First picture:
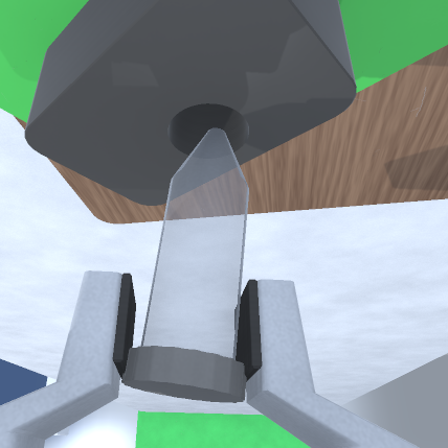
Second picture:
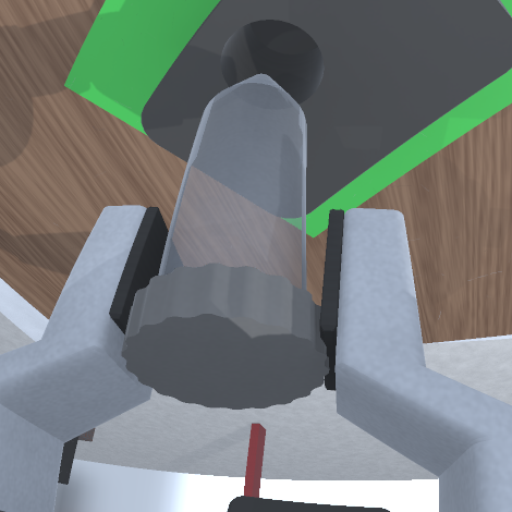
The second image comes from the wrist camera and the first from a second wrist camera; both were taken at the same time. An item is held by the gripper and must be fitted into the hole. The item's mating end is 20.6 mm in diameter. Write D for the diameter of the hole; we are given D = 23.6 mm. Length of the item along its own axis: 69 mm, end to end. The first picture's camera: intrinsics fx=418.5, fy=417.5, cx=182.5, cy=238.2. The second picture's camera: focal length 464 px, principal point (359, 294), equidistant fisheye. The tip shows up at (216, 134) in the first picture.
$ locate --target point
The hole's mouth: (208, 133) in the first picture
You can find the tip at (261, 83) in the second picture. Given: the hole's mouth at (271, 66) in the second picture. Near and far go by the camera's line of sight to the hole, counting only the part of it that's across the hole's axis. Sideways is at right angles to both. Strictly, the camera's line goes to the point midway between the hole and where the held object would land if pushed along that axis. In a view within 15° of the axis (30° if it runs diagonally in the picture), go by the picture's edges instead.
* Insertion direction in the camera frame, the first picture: [0.03, -0.89, 0.45]
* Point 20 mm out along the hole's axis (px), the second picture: (253, 114)
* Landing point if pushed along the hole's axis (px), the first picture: (216, 126)
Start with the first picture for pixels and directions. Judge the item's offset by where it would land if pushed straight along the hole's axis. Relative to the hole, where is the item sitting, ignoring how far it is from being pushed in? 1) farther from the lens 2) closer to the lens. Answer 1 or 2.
2
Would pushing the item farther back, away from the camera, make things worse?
No
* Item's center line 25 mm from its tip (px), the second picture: (250, 148)
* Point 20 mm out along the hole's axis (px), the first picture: (207, 191)
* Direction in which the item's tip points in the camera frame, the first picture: [0.14, -0.89, 0.44]
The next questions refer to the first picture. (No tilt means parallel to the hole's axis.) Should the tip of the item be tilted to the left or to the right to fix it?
The tip should be tilted to the left.
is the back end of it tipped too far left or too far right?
left
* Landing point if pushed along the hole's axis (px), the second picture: (263, 78)
